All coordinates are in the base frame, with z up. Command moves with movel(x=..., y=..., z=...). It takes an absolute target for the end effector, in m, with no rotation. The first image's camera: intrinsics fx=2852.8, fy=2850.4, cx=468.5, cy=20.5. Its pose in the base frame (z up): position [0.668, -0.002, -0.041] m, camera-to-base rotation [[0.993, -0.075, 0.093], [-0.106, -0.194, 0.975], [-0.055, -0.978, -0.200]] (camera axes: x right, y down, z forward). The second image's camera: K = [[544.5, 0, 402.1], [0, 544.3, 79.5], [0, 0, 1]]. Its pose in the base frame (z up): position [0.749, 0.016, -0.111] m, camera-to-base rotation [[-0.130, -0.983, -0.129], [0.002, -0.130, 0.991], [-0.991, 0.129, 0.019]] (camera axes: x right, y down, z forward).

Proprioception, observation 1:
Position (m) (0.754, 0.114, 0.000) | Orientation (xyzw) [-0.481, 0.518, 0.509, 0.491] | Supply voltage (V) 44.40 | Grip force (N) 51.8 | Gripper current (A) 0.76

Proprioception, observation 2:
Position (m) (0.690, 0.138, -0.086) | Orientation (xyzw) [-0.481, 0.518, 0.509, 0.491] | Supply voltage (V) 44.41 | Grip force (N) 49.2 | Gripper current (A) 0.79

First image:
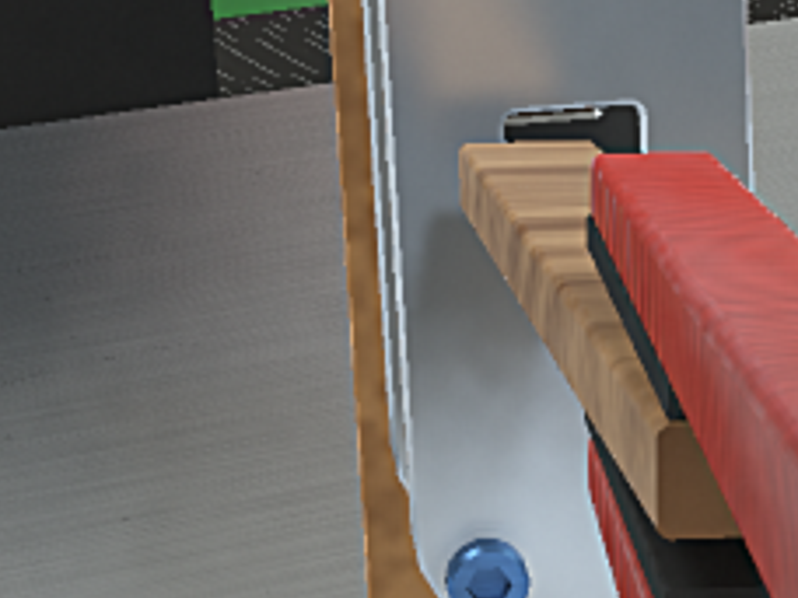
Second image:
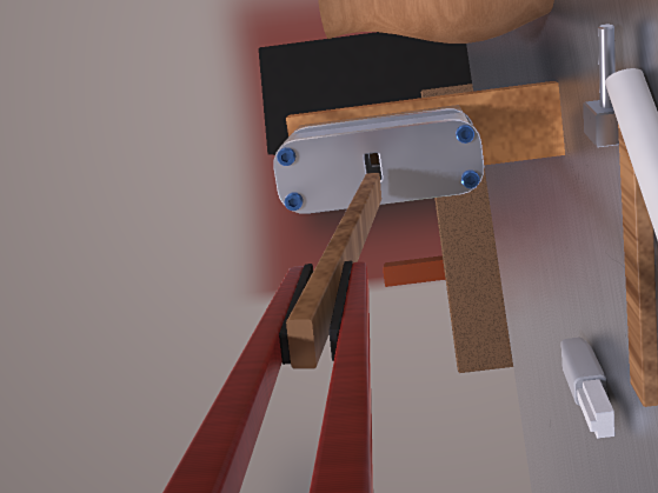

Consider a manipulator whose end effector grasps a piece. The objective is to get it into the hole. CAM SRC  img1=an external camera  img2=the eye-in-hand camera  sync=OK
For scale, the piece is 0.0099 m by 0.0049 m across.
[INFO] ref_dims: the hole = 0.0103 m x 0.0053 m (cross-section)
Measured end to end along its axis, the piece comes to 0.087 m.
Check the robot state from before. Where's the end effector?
(0.690, 0.138, -0.086)
